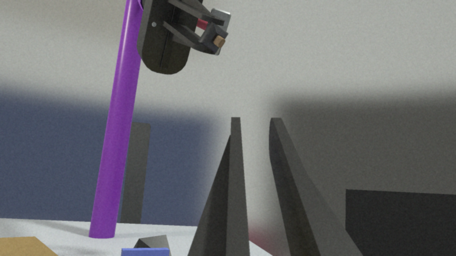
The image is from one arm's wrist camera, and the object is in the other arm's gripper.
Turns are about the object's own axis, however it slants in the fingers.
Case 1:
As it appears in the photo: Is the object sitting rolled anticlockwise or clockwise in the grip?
clockwise
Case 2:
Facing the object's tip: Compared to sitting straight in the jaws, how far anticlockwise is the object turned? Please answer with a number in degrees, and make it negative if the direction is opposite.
-18
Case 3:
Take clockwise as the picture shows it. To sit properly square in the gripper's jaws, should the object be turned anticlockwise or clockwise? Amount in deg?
anticlockwise, 18°
